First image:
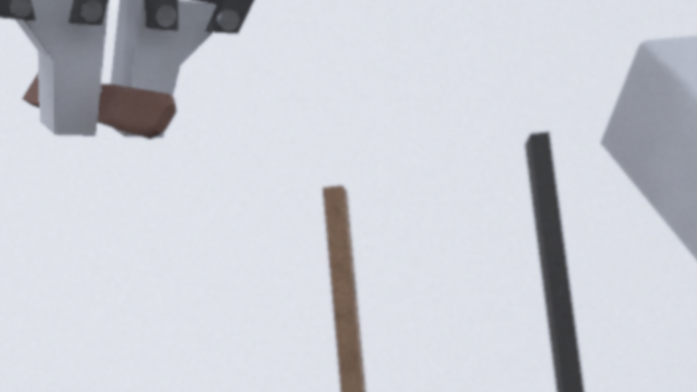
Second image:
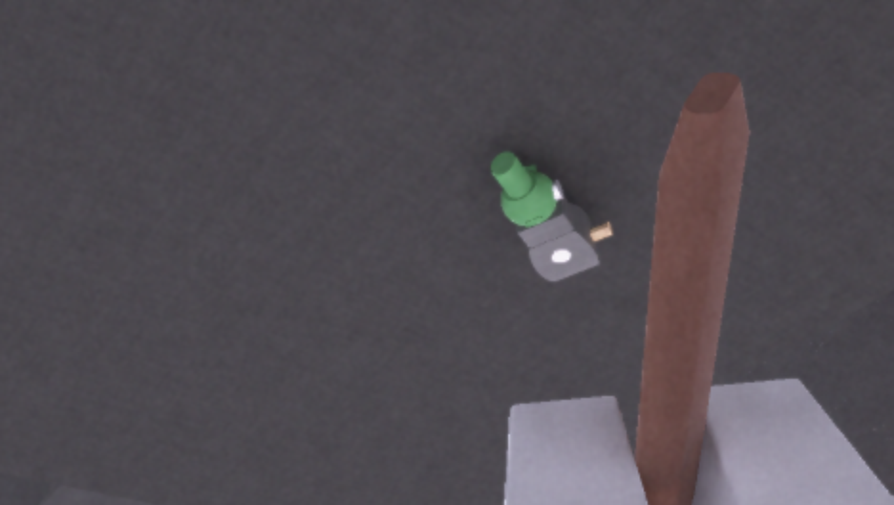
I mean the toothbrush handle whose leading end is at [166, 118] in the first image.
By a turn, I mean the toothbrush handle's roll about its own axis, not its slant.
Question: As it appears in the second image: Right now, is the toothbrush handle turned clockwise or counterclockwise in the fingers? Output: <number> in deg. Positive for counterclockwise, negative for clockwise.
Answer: -29.3
